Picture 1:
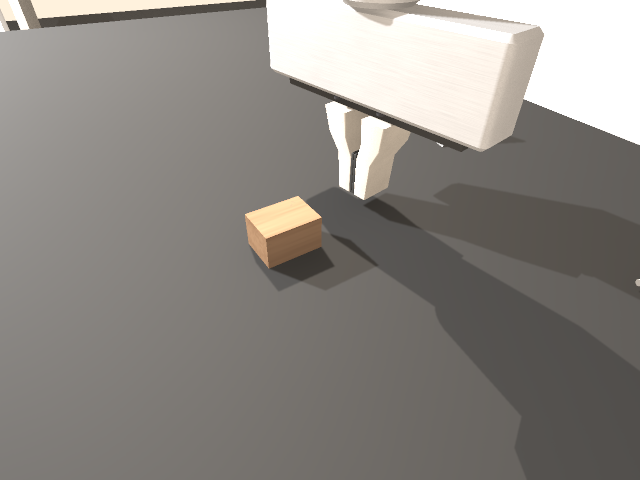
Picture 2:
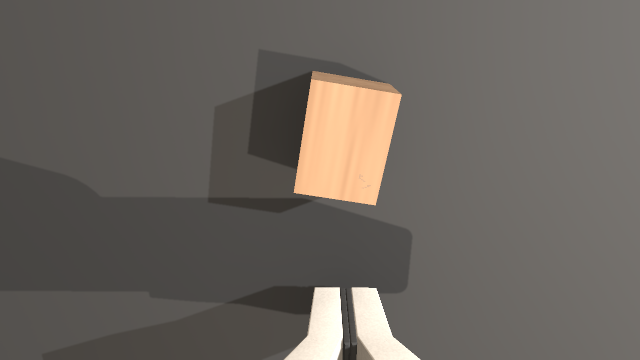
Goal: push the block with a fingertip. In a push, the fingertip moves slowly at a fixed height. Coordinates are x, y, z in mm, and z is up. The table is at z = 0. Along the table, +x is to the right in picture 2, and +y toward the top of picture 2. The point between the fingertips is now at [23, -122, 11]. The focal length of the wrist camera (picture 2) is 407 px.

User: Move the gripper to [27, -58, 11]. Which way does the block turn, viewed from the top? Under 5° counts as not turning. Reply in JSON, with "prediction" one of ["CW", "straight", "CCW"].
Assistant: {"prediction": "CCW"}

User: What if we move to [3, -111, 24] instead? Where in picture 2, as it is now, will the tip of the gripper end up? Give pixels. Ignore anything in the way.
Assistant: [288, 311]
